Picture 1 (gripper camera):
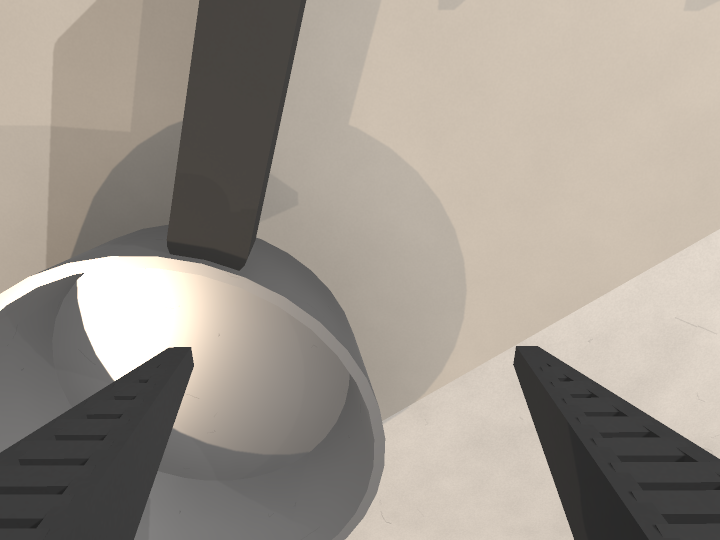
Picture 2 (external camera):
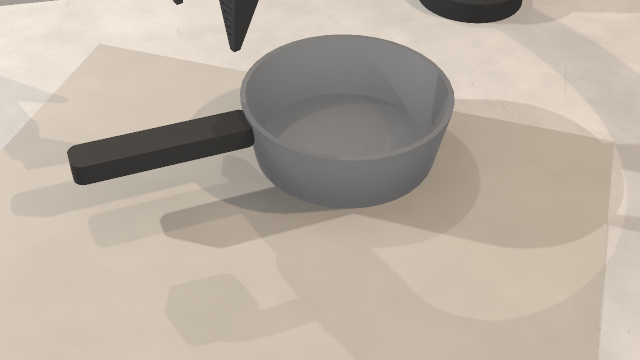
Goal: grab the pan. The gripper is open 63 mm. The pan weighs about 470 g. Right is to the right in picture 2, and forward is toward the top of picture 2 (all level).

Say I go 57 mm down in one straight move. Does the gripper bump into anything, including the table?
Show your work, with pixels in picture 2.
Path of the gripper's tip: [205, 25] to [211, 100]
Height above the table: 90 mm to 33 mm
After 45 mm, a finger hits the pan at [243, 109].
Answer: Yes.
